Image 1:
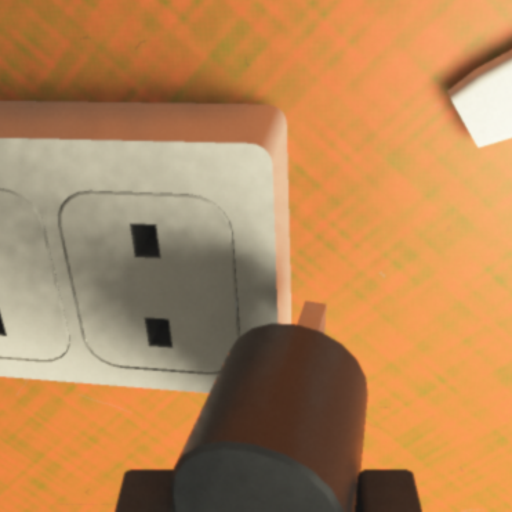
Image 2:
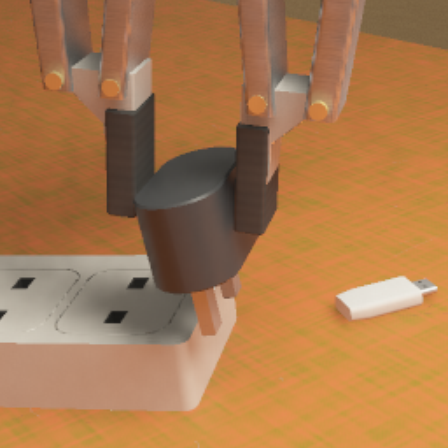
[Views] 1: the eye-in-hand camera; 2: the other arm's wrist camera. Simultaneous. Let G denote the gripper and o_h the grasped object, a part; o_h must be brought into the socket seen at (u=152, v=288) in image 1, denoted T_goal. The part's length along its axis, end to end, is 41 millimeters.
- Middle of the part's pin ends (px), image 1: [313, 359]
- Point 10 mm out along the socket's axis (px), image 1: [135, 321]
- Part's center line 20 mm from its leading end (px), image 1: [290, 441]
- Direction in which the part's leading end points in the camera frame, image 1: [0.26, -0.42, 0.87]
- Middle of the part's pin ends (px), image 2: [222, 311]
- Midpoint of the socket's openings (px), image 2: [127, 299]
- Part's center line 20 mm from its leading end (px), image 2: [206, 246]
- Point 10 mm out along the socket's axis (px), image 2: [122, 268]
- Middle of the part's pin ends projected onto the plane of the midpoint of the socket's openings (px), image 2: [223, 320]
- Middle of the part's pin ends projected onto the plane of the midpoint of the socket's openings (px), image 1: [315, 349]
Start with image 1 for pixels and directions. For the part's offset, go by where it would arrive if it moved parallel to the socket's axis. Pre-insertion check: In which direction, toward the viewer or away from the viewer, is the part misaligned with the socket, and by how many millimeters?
Away from the viewer, 3 mm
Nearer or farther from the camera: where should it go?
nearer
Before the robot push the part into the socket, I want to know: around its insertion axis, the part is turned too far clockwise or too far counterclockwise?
Too far clockwise
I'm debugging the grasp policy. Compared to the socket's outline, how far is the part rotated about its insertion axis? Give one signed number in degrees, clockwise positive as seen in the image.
2°
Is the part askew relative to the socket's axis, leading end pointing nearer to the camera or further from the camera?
Nearer
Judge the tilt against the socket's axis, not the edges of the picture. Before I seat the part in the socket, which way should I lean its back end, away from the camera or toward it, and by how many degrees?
Toward the camera, by 2 degrees.
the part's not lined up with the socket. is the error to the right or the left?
to the right
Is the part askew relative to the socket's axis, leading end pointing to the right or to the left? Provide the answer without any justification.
Right
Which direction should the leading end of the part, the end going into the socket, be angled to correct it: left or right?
left
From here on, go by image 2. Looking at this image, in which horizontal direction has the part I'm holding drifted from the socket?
To the right.
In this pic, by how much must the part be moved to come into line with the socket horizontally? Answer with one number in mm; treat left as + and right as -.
+27 mm
